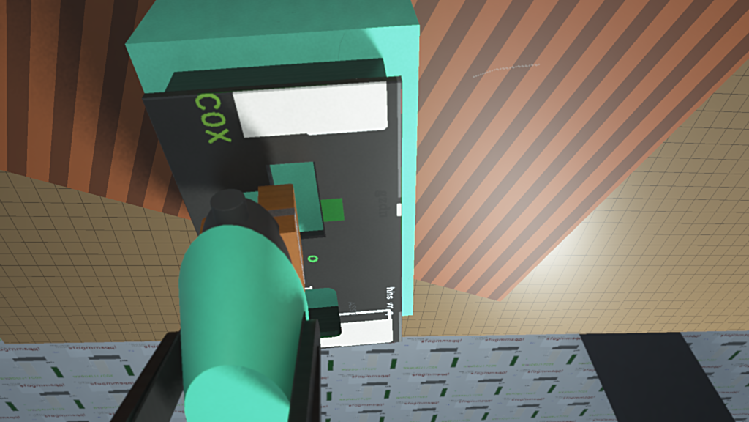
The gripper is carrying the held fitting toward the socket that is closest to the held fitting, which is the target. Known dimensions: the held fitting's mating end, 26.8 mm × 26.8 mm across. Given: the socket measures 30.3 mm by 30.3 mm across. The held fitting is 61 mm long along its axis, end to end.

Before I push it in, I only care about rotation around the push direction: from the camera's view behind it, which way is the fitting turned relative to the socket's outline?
Clockwise

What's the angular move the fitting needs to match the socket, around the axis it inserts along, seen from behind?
2 degrees counterclockwise

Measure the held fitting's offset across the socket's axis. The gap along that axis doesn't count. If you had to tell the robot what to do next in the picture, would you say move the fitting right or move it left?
I'd say move it right.

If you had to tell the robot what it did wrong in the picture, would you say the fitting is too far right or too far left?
I'd say it's too far left.

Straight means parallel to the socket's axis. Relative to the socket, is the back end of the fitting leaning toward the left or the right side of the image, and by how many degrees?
Toward the right side, 4 degrees

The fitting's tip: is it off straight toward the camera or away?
Away, by 3°.

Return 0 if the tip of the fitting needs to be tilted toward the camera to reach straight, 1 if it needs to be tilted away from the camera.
0

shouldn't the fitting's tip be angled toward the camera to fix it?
yes
